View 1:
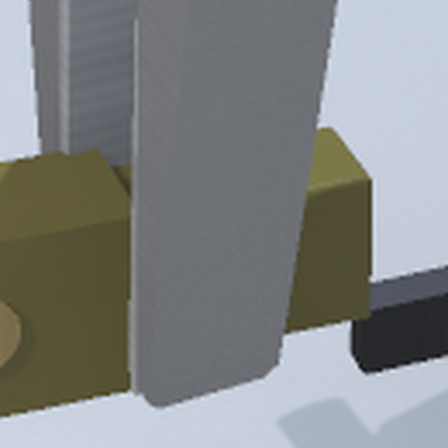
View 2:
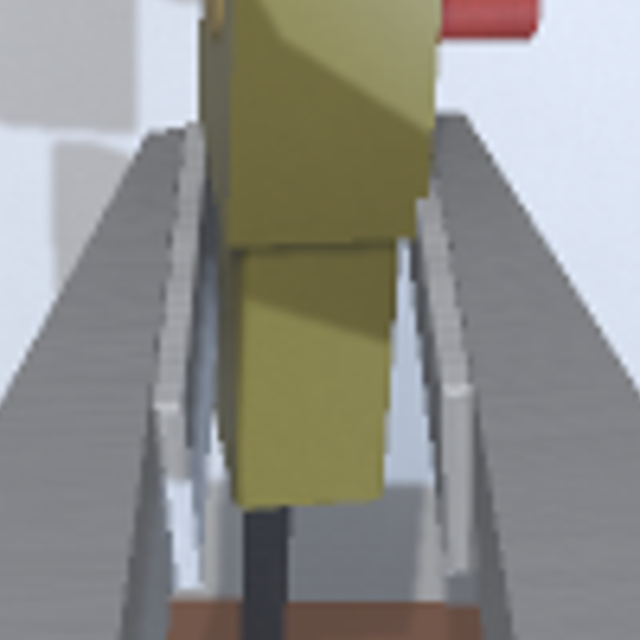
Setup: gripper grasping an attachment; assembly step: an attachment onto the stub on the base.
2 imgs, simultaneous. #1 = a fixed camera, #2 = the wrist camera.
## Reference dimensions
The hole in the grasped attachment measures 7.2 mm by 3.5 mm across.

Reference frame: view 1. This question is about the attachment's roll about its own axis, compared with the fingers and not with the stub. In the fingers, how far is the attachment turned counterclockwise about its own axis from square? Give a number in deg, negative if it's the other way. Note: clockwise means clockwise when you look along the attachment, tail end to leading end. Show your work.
Across its leading end, its midline runs from (351, 291) to (352, 150)
Square in the fingers, that would run from (346, 284) to (356, 156)
So it's rolled about 8° counterclockwise
So: 8
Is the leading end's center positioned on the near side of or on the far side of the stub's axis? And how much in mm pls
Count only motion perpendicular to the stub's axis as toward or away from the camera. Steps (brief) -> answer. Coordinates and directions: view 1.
View 1: leading end at (351, 221), stub at (356, 331)
View 2: leading end at (293, 451), stub at (272, 375)
Let g be the gap along the axis, d the offset away from view 1's camera, and s the offset downward in view 1
s ≈ -8.8 mm
In view 1 it looks -1.5 mm out along the axis: 0.96 g + 0.29 d = -1.5
In view 2 it looks 1.6 mm across the axis (right is positive): 0.73 d - 0.68 s = 1.6
Solving: g = 0.3 mm, d = -6.0 mm
So: Near side, 6.0 mm
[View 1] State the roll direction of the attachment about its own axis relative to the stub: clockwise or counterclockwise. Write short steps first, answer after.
Across its leading end, its midline runs from (351, 291) to (352, 150)
Matched to the stub, that would run from (346, 284) to (356, 156)
So it's rolled about 8° counterclockwise
So: Counterclockwise
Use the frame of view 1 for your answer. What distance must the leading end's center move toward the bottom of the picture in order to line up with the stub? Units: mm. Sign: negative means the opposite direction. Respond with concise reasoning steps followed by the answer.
Leading end at (351, 221), stub at (356, 331)
Gap along the axis ≈ 0.3 mm
Pushed straight on, it lands at (355, 220)
Its miss has a component of 108.7 px toward the top of the picture
Scale that way ≈ 12.31 px/mm
Offset = 108.7 / 12.31 = 8.8 mm
So: 8.8
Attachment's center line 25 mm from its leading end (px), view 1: (50, 279)
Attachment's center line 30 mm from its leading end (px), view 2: (312, 21)
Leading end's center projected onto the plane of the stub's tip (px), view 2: (293, 455)
